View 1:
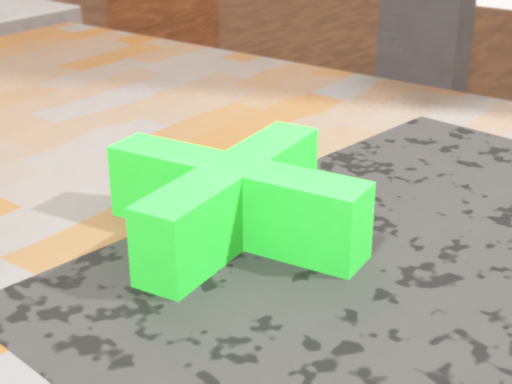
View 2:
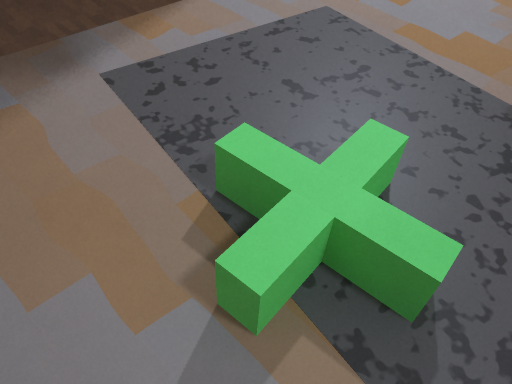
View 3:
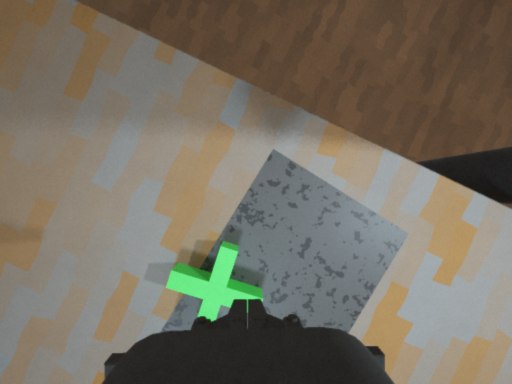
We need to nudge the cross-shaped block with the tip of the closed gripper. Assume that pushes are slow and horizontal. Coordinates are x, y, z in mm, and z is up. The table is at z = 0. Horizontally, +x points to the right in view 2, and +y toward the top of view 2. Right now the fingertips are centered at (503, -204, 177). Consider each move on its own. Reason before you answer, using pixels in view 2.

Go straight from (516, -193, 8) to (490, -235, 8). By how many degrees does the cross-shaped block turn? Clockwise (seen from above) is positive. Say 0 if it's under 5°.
Center of mass: (320, 213)
Path: (267, 131) to (214, 186)
Looking along the push, its line passes 51 mm right of the center of mass.
Pushing on the right turns it counterclockwise.
Answer: -38

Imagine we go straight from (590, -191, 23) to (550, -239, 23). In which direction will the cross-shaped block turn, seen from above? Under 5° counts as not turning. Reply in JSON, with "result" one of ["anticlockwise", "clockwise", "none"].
Center of mass: (320, 213)
Path: (410, 111) to (350, 173)
The line of the push goes through the center of mass.
That leaves almost no lever to turn it.
Answer: {"result": "none"}

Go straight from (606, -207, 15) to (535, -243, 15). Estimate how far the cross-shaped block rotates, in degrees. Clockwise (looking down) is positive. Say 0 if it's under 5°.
Center of mass: (320, 213)
Path: (445, 144) to (313, 191)
Looking along the push, its line passes 12 mm right of the center of mass.
Pushing on the right turns it counterclockwise.
Answer: -29

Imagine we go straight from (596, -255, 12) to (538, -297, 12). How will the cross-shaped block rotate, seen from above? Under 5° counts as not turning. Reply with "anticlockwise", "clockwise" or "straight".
Center of mass: (320, 213)
Path: (453, 218) to (334, 305)
Looking along the push, its line passes 34 mm left of the center of mass.
Pushing on the left turns it clockwise.
Answer: clockwise

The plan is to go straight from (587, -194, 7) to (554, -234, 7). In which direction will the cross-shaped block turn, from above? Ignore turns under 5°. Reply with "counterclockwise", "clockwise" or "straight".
Center of mass: (320, 213)
Path: (398, 138) to (348, 189)
Looking along the push, its line passes 1 mm right of the center of mass.
That leaves almost no lever to turn it.
Answer: straight
